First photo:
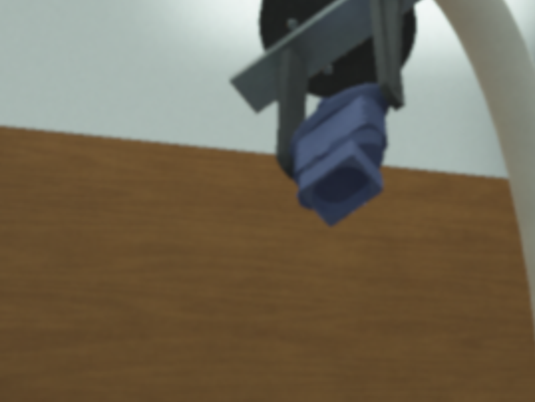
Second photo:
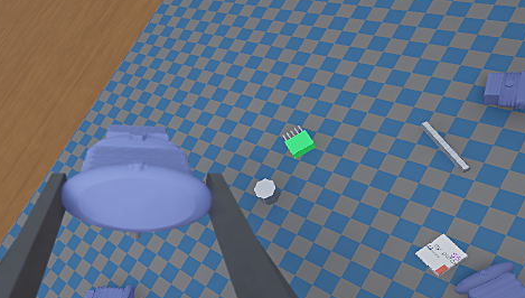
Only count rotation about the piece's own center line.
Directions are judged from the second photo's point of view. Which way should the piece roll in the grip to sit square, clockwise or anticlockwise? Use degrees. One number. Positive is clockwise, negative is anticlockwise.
-2
